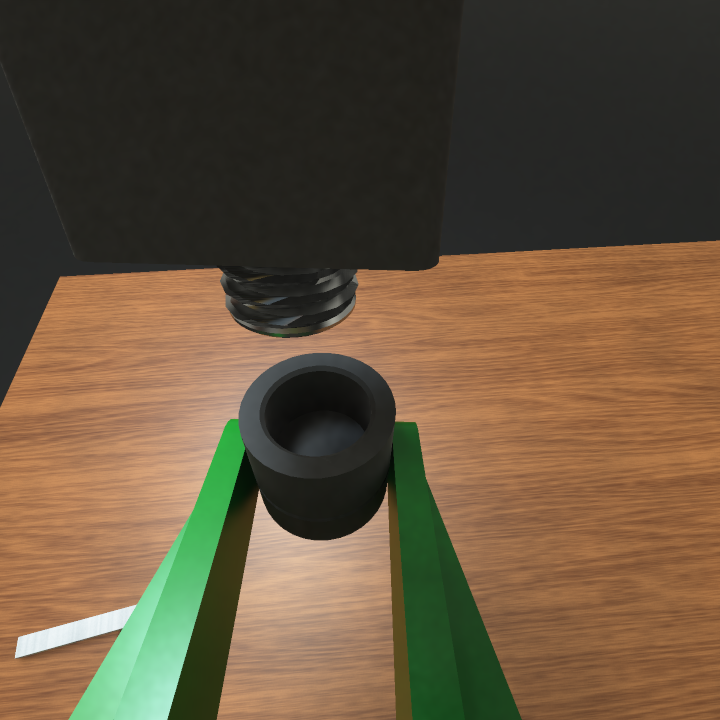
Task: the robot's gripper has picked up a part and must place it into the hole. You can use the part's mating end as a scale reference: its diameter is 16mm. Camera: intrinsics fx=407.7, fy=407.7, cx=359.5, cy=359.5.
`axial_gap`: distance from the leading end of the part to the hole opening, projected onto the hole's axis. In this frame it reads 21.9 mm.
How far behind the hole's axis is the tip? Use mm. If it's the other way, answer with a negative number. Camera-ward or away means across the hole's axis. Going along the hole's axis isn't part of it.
-0.6
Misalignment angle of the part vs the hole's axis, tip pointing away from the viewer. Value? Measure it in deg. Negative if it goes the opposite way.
-6
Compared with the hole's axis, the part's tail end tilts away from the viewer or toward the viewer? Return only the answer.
Away
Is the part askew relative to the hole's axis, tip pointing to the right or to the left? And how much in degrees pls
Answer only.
Left, 1 degree
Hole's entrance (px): (318, 407)
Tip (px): (293, 302)
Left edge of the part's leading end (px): (233, 307)
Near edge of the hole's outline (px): (323, 453)
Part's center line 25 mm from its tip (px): (268, 47)
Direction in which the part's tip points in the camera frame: [-0.02, 0.77, 0.64]
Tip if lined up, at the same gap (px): (307, 298)
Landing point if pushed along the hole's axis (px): (307, 411)
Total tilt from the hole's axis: 6 degrees
